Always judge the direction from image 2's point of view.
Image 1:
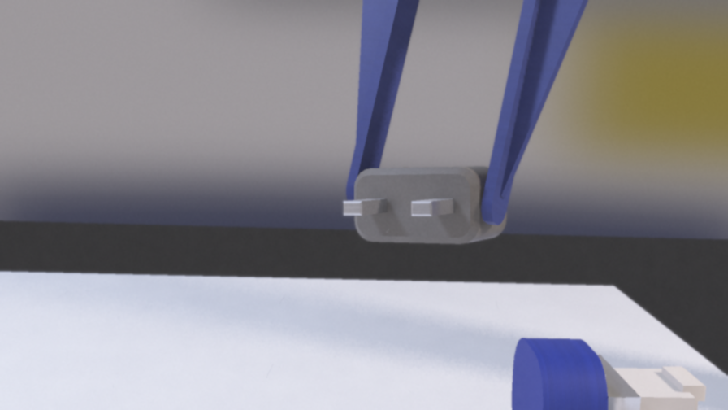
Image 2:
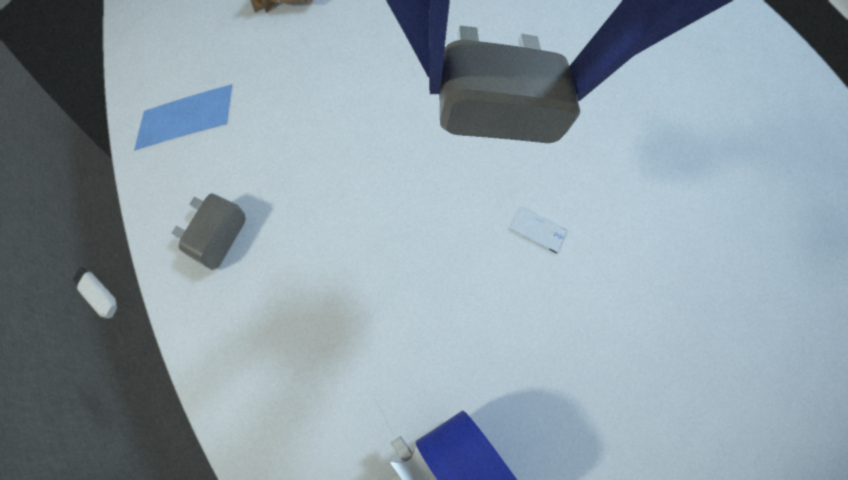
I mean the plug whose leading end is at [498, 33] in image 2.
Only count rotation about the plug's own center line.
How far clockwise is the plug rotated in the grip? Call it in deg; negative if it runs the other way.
6.0

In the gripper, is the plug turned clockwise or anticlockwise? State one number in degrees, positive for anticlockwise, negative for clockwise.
-6.0

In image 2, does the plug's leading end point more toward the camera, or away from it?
Away
